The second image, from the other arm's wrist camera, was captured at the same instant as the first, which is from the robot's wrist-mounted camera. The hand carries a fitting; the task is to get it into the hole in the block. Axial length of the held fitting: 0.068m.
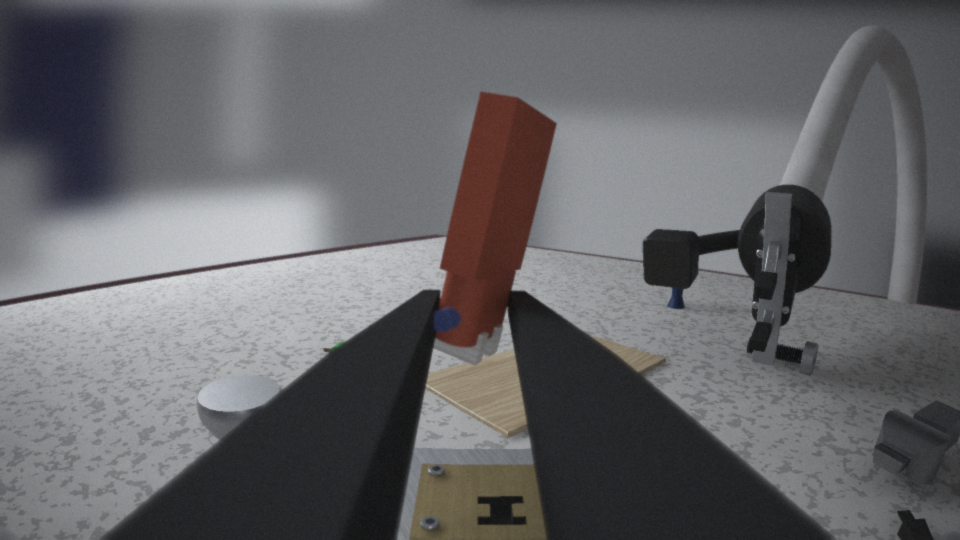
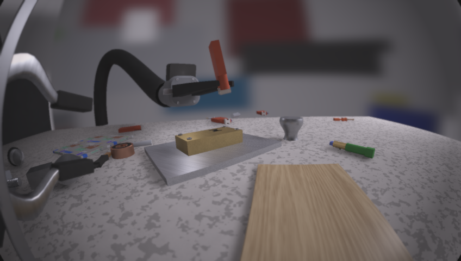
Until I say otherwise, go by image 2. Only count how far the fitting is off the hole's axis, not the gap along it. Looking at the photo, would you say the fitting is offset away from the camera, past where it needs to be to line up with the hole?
No
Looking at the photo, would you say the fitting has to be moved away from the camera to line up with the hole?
Yes
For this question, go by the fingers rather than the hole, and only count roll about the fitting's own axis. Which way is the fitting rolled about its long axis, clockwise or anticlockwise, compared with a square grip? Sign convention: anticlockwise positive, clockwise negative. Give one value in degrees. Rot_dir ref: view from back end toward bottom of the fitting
-26
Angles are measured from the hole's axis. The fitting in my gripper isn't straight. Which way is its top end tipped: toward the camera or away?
Toward the camera.
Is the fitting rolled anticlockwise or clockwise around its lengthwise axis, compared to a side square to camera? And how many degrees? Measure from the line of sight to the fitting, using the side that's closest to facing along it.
Unclear from this view: probably between 14° clockwise and 30° anticlockwise. I'd look again from closer, or from another side.
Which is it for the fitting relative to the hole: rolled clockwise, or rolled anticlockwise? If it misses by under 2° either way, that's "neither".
clockwise
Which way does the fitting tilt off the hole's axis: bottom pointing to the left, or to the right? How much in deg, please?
11° right
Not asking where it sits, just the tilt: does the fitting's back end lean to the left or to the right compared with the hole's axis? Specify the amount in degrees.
11° left
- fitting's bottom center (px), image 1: (464, 350)
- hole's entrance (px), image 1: (501, 510)
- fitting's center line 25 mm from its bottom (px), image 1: (484, 265)
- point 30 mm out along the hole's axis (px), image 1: (504, 426)
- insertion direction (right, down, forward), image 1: [-0.01, 0.98, 0.19]
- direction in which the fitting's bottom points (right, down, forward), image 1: [-0.23, 0.95, 0.20]
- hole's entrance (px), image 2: (215, 130)
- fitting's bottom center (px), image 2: (224, 93)
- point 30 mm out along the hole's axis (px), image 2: (214, 108)
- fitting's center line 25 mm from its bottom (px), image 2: (220, 74)
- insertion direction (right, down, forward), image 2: [0.04, 0.98, 0.20]
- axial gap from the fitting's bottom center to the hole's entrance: 48.7 mm
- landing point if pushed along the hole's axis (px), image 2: (226, 129)
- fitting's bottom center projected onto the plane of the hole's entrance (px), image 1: (463, 490)
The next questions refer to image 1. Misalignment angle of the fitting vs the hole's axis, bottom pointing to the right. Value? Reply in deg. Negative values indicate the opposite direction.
-12
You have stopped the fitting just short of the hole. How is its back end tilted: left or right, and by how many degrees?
Right, 12°
